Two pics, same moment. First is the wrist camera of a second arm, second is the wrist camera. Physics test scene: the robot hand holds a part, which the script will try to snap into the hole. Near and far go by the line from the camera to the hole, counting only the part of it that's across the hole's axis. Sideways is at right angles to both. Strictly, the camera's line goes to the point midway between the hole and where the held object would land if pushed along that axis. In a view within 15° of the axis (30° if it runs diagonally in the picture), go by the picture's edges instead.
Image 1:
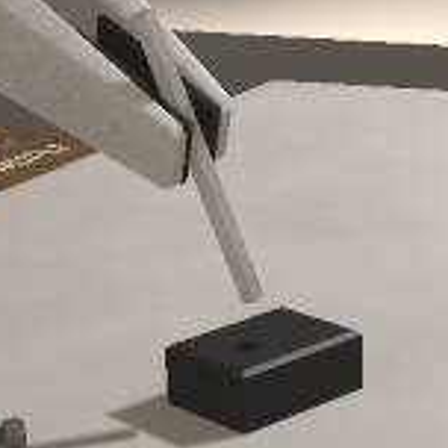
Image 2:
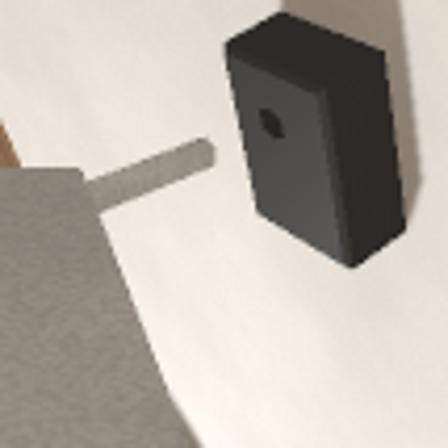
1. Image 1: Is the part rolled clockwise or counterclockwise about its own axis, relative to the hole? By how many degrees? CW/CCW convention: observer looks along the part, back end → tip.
Unclear from this view: somewhere between 13.0° clockwise and 16.0° counterclockwise. A closer look or another angle would help.
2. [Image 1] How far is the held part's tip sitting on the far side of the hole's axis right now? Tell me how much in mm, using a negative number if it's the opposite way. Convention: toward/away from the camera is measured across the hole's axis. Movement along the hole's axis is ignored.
-1.8
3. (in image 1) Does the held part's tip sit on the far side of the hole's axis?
no
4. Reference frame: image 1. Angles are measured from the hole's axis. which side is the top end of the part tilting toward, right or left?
left
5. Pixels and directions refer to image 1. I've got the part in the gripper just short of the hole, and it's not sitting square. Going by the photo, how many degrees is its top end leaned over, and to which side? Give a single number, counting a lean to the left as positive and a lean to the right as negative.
17.7°
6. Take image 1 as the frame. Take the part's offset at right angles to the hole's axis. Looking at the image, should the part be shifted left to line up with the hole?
Yes
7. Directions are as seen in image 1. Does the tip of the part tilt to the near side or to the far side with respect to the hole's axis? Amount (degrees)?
3.7° to the far side
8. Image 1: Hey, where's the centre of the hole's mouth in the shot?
[246, 346]
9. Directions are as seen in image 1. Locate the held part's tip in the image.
[253, 298]
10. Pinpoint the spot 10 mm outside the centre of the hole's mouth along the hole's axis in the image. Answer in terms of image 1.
[245, 298]
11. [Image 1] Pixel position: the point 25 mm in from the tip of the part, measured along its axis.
[208, 183]
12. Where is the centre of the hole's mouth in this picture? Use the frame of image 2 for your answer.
[271, 124]
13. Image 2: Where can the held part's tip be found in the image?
[206, 152]
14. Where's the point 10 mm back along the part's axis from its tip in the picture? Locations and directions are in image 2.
[157, 172]
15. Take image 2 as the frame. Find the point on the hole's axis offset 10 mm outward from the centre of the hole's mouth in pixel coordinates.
[219, 156]
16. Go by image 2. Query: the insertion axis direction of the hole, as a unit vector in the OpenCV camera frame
[0.84, -0.42, 0.33]
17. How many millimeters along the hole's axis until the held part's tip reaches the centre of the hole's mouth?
10.6 mm
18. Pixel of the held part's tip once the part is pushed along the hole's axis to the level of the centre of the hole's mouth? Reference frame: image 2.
[261, 118]
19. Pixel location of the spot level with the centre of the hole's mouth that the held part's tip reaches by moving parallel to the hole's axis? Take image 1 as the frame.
[254, 349]
